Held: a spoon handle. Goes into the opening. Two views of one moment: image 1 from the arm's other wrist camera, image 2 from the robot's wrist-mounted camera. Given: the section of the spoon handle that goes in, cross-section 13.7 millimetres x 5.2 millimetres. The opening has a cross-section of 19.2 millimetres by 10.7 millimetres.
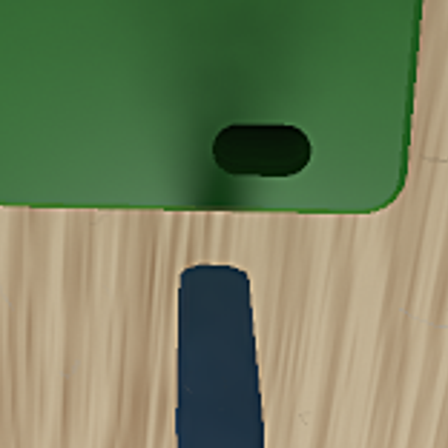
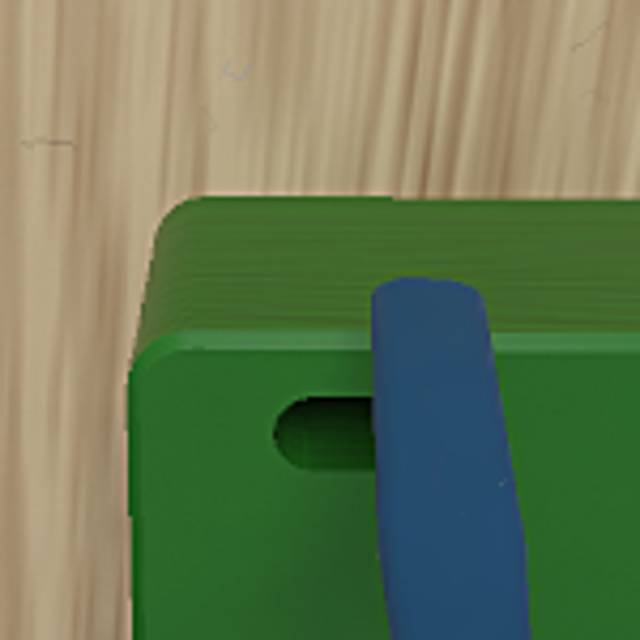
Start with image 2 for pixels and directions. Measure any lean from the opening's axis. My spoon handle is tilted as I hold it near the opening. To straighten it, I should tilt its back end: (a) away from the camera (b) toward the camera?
b
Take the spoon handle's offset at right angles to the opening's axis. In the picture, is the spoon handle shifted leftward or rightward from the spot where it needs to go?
It's shifted rightward.
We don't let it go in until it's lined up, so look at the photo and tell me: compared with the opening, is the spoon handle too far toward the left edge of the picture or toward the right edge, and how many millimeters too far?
Toward the right edge, 12.4 mm
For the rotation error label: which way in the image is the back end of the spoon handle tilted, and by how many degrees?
Left, 2°
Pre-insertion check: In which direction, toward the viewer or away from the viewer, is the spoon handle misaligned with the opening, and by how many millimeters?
Toward the viewer, 21.4 mm
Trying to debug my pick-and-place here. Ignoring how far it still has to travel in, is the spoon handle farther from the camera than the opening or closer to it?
Closer
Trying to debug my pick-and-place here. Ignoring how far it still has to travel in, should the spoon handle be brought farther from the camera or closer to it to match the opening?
Farther
